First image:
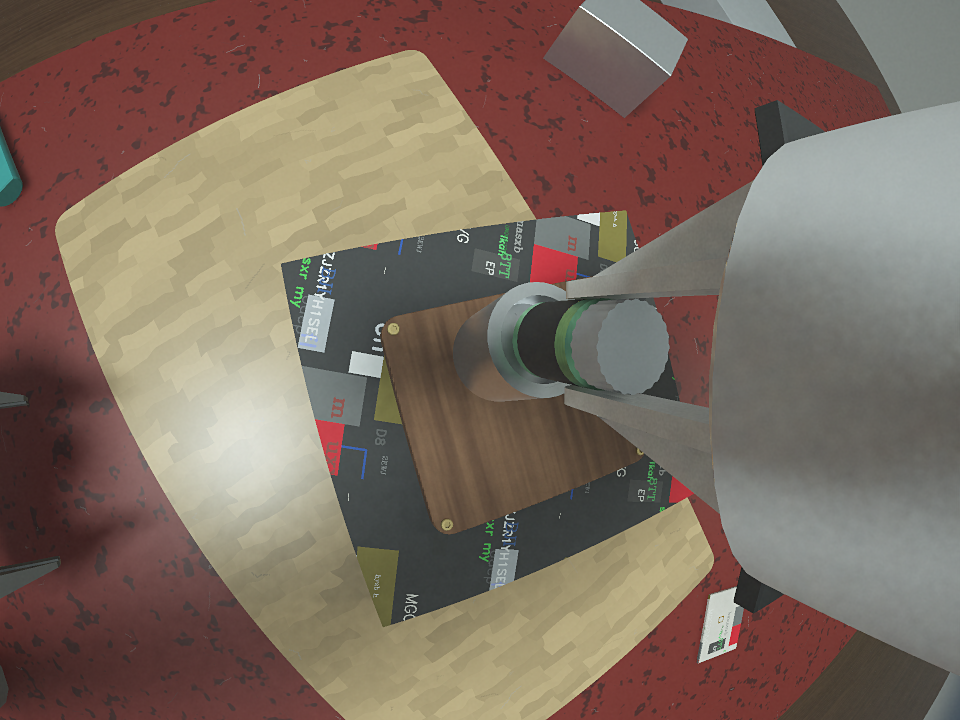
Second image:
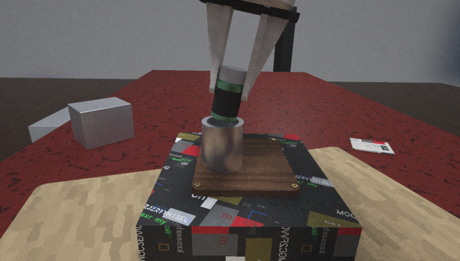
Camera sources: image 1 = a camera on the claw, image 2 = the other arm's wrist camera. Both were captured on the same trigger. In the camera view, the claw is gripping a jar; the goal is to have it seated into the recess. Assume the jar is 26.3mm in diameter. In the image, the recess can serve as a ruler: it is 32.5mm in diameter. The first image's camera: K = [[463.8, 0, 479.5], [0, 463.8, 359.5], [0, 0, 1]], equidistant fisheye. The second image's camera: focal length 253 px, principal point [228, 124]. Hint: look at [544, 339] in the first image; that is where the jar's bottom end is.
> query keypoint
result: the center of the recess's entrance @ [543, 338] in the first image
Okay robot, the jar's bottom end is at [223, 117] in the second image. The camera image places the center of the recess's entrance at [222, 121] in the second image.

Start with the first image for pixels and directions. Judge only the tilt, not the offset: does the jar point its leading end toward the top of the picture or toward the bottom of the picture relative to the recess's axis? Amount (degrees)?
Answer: 11 deg up
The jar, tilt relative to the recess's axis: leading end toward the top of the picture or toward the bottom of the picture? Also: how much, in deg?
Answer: 11 deg up
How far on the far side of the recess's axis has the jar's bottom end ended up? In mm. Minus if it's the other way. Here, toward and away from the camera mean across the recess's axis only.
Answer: -2
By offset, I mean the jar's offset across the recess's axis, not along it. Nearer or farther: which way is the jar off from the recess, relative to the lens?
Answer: Nearer
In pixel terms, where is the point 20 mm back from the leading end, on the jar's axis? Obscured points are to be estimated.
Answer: [574, 342]
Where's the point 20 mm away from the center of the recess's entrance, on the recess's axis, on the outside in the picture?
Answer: [569, 329]
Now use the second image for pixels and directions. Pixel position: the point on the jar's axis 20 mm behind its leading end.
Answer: [227, 98]
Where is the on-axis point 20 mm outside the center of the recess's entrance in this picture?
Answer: [223, 101]
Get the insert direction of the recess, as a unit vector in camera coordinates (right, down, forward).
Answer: [-0.02, 0.94, 0.34]
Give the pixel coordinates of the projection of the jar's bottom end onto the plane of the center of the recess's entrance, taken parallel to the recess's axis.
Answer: [223, 121]
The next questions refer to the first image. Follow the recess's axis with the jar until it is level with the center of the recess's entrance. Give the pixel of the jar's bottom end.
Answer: [539, 341]
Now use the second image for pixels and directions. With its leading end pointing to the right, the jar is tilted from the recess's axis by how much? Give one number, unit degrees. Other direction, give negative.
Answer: -11
